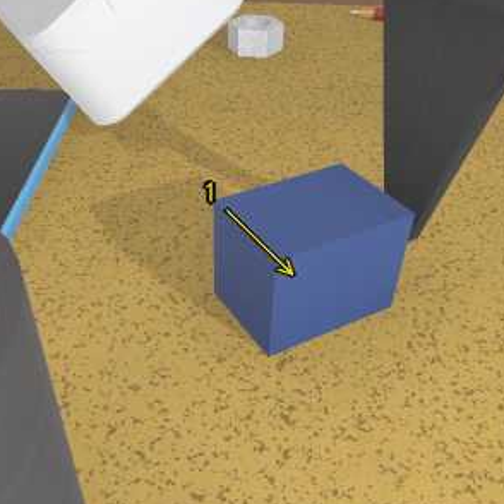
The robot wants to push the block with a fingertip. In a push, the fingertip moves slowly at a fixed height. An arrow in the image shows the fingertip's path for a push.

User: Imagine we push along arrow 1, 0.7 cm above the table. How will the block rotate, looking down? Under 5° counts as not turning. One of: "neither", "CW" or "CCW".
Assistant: neither
